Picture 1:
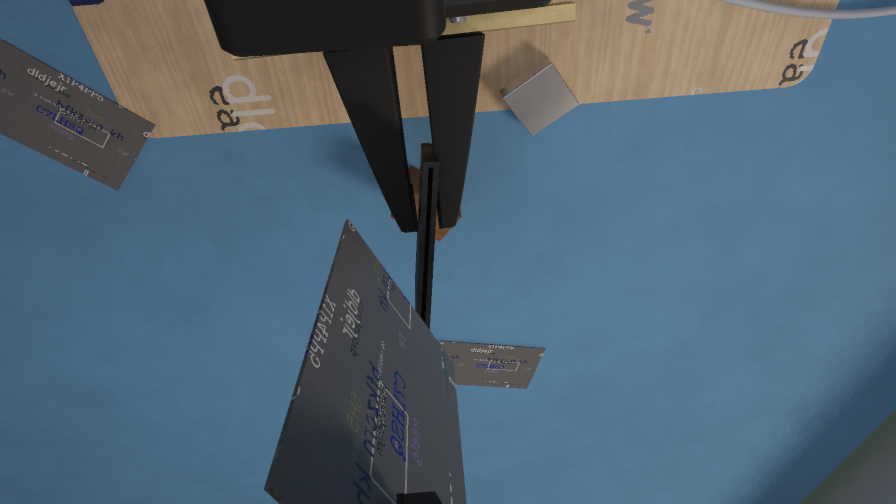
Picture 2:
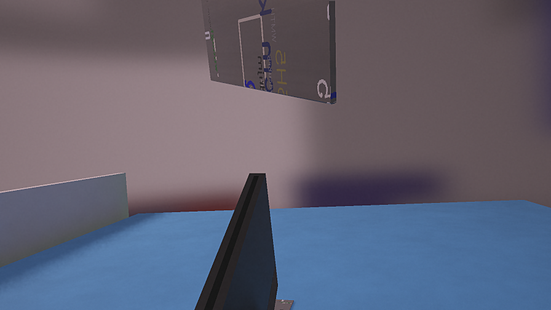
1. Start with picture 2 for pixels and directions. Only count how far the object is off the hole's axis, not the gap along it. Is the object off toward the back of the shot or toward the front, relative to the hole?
Toward the back
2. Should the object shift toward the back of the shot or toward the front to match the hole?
Toward the front
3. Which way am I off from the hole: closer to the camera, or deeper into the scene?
Deeper into the scene.
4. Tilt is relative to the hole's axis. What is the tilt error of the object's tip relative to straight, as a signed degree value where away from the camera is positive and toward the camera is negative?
-7°
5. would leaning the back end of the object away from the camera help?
no
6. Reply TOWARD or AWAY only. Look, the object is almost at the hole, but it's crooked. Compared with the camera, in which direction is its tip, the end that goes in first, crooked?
TOWARD
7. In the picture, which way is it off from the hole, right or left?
right
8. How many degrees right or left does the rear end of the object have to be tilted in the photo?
2° left.
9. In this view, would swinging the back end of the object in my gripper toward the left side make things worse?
No
